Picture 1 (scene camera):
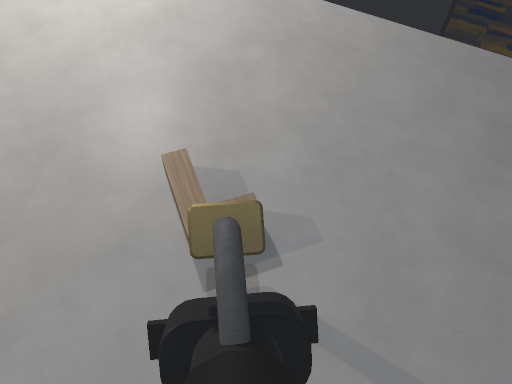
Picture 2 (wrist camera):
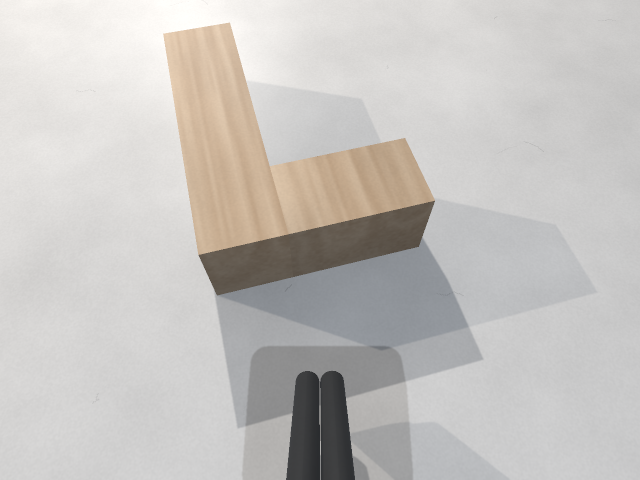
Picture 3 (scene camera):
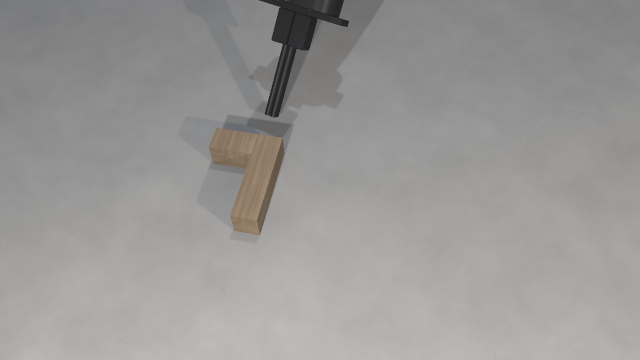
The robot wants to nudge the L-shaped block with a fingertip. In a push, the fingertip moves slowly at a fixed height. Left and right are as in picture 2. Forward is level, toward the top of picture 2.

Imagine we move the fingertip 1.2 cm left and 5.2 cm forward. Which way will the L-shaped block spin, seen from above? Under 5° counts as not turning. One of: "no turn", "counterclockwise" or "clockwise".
no turn
